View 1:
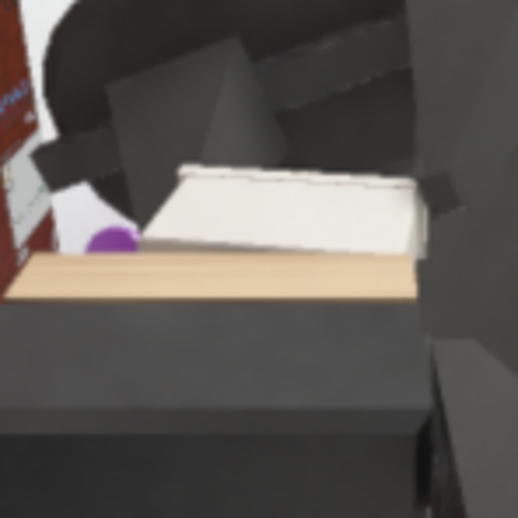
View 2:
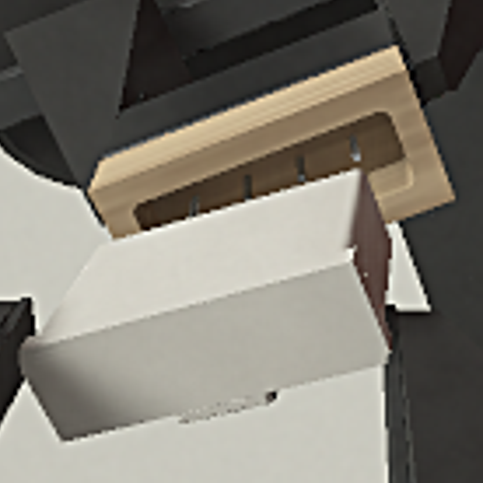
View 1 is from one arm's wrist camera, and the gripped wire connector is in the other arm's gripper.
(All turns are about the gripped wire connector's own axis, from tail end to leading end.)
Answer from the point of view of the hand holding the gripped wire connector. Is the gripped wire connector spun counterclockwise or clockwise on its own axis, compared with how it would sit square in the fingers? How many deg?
21° counterclockwise
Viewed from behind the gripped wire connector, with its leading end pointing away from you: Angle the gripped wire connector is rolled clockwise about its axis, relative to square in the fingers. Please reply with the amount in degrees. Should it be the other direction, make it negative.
-21
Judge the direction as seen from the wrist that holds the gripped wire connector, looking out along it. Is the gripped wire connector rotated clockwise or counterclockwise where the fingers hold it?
Counterclockwise
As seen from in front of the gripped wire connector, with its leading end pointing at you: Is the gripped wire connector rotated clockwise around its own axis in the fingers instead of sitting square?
Yes
